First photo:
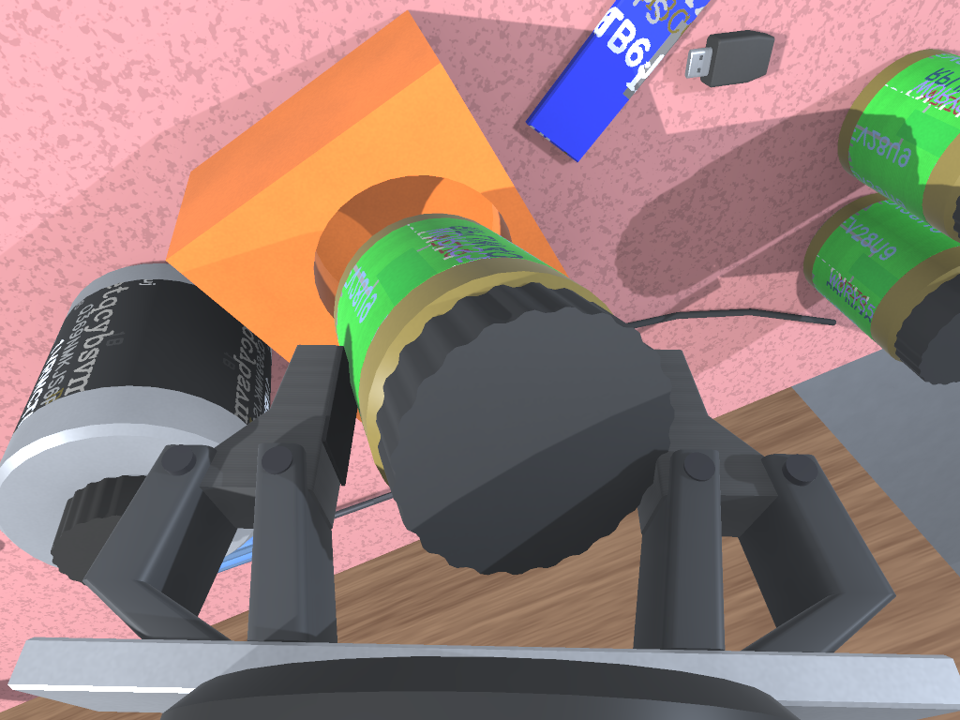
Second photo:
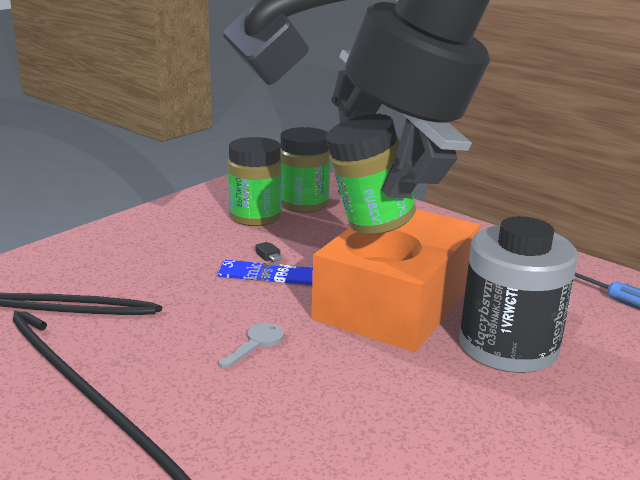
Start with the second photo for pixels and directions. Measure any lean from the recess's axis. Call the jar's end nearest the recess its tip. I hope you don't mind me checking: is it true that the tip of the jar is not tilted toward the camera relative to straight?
Yes
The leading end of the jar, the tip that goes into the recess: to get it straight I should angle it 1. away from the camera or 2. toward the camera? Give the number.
2
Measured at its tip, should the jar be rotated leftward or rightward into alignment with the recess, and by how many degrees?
Leftward, 16.7°
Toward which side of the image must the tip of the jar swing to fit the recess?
Left
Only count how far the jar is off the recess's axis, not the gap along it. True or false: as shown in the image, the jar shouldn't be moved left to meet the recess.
True
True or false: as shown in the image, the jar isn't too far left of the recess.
False
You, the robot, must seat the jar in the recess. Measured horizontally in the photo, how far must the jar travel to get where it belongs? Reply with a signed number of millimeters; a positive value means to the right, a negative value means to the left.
+1.6 mm
